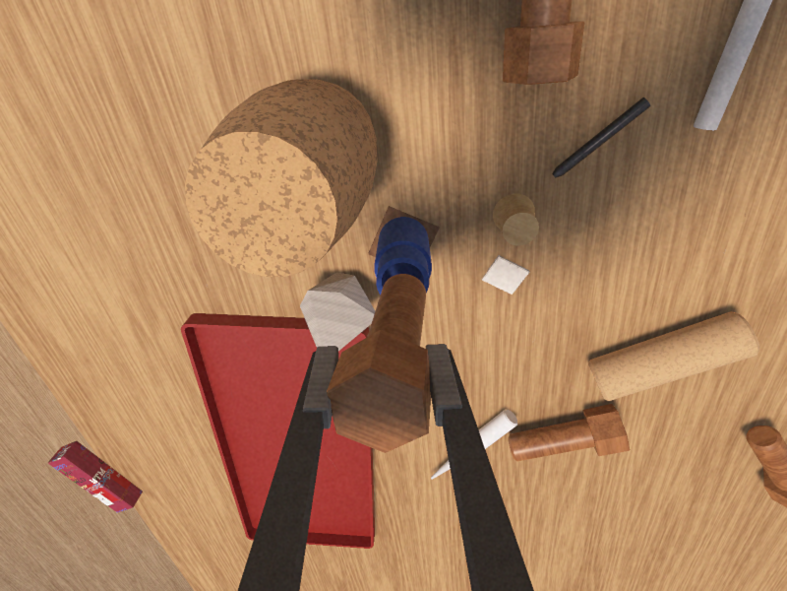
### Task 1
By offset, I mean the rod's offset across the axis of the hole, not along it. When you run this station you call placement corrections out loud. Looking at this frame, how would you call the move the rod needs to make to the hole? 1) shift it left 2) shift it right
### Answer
1
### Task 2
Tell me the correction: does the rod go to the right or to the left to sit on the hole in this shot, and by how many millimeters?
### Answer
To the left, 1 millimeter
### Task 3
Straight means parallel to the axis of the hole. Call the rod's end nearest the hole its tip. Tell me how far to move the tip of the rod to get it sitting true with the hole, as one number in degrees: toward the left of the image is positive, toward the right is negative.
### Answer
6°
